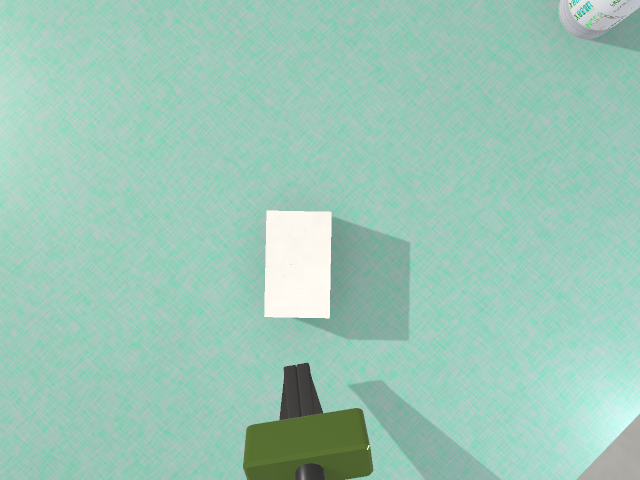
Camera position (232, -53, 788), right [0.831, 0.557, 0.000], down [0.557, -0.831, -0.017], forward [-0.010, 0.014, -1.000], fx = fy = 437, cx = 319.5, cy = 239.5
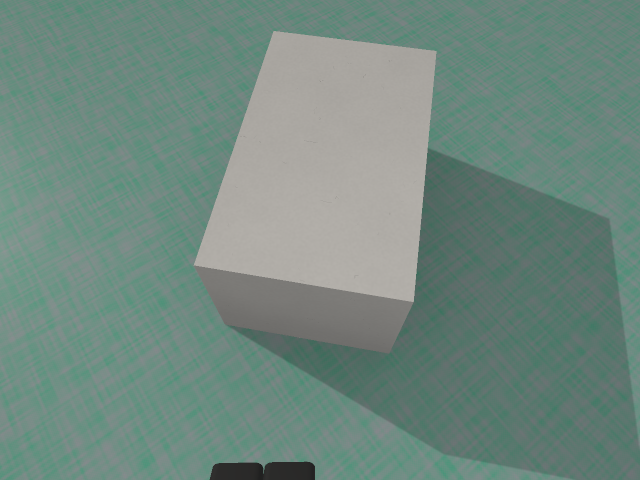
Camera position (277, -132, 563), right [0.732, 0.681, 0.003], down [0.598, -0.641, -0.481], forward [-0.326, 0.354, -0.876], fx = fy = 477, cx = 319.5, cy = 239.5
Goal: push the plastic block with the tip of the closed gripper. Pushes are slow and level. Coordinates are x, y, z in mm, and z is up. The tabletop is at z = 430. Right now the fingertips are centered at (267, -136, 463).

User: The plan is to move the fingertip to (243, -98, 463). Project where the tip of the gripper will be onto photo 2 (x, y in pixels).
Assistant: (310, 265)

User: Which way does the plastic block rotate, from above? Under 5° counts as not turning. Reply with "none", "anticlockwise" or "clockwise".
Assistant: none
